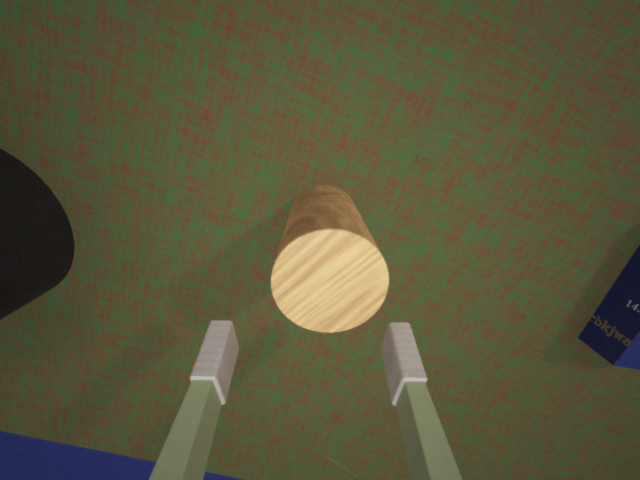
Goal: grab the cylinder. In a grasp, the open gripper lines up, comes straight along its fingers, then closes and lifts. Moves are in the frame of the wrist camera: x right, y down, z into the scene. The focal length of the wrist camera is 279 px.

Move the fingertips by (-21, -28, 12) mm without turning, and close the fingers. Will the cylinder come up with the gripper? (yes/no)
no
